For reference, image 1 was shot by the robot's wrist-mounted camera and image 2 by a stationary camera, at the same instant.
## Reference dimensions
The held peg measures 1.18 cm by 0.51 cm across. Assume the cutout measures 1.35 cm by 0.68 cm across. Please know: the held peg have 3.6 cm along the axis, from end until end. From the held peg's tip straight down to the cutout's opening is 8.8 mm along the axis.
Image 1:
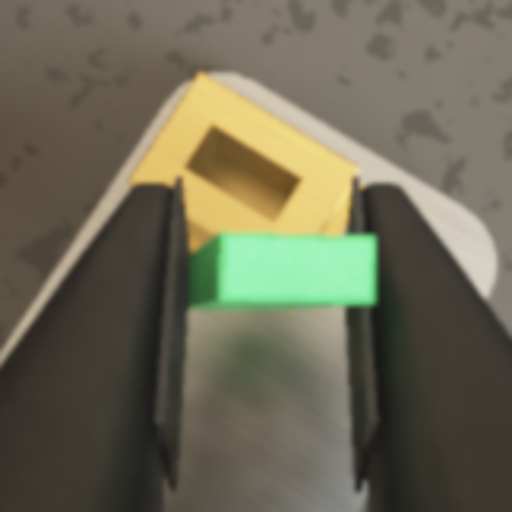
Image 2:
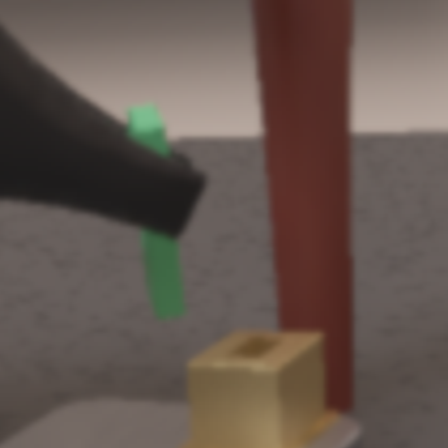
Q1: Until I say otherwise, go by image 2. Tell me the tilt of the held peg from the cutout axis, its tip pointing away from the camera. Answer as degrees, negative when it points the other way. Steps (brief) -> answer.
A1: If it were straight, the held peg would be seen about 77° from end-on
It's seen about 65° from end-on
Its top leans 77 - 65 = 12° closer to the camera, so its tip points farther from the camera
=> 12
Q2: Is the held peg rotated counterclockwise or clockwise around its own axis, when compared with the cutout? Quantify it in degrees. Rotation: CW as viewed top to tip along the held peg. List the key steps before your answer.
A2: Across its tip, its midline runs from (154, 307) to (177, 303)
Matched to the cutout, that would run from (155, 304) to (177, 306)
So it's rolled about 32° counterclockwise
=> Counterclockwise, 32°
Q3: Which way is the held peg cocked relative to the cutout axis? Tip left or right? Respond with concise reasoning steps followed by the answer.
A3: Tip at (166, 305)
30 mm back along its center line: (149, 149)
If it were straight, that would be at (156, 140)
The difference has a component of 7.4 px left
At about 5.71 px/mm, that's 7.4 / 5.71 = 1.3 mm
Its top leans asin(1.3 / 30) = 2° that way, so its tip points right
=> Right
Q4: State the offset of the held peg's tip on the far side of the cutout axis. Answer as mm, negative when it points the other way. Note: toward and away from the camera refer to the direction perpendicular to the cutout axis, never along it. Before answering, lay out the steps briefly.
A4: Image 2: tip at (166, 305), cutout at (255, 347)
Image 1: tip at (227, 288), cutout at (243, 173)
Let g be the gap along the axis, d the offset away from image 2's camera, and s the offset to the right in image 2
s ≈ -15.6 mm
In image 2 it looks 8.2 mm out along the axis: 0.97 g + 0.25 d + 0.01 s = 8.2
In image 1 it looks -3.1 mm across the axis (right is positive): -0.97 d + 0.26 s = -3.1
Solving: g = 8.9 mm, d = -1.0 mm
=> -1.0
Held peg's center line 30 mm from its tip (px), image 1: (282, 272)
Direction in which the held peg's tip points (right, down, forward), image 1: [-0.18, 0.04, 0.98]
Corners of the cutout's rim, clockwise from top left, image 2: (224, 356), (251, 337), (286, 339), (259, 358)
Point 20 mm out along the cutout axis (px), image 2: (250, 238)
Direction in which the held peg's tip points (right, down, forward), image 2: [0.10, 0.93, 0.36]
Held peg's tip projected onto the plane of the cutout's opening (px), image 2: (169, 353)
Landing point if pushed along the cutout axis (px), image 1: (230, 296)
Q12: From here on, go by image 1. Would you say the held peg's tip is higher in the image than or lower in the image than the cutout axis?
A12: Lower
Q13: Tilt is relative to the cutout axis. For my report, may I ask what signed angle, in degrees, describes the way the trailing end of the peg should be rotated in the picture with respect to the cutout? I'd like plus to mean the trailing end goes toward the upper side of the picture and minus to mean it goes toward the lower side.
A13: +4°
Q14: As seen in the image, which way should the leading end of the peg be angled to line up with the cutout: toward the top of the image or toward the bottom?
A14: bottom
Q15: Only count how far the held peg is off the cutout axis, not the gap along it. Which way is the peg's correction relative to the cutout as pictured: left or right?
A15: Right
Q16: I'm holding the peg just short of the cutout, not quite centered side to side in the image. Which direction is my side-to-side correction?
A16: Rightward.
